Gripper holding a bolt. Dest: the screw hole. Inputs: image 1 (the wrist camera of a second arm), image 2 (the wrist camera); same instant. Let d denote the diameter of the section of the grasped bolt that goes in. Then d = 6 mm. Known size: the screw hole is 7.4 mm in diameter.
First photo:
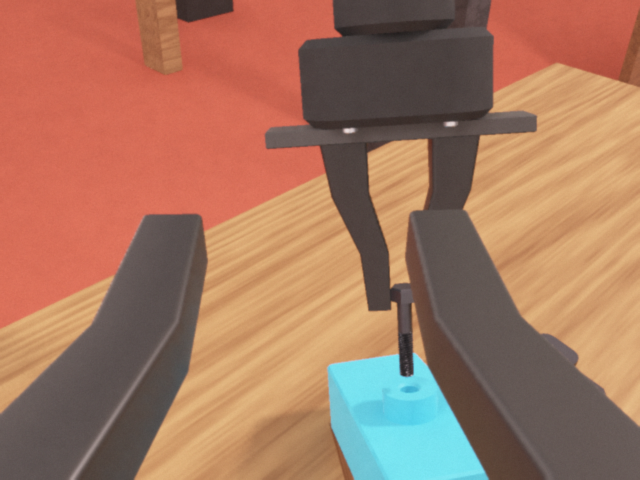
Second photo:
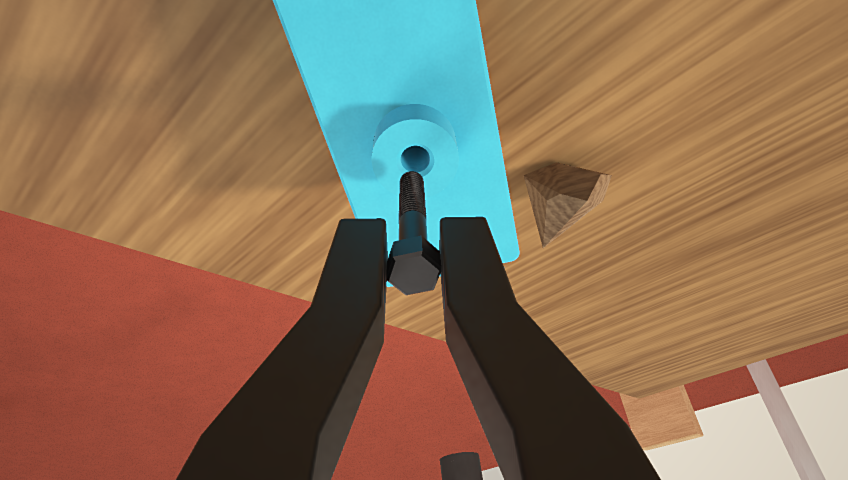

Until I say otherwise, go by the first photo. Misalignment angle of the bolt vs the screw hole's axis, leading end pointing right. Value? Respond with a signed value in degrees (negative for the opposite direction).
0
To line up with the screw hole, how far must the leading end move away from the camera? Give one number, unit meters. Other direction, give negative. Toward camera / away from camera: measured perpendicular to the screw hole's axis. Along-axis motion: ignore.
0.0022
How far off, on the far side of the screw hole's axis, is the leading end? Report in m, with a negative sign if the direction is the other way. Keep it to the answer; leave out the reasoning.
-0.0022
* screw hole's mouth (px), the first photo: [409, 387]
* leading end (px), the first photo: [406, 374]
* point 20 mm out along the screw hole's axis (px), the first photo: [407, 340]
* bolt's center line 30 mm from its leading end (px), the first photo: [404, 301]
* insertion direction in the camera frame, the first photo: [0.07, 0.97, 0.23]
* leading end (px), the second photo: [411, 181]
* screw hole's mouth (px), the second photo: [415, 161]
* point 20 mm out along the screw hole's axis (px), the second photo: [416, 201]
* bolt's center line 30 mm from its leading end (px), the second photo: [413, 255]
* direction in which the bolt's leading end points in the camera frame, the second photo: [-0.03, -0.57, 0.82]
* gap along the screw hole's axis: 0.0068 m
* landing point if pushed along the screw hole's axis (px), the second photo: [411, 168]
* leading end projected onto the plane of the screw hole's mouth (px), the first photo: [407, 390]
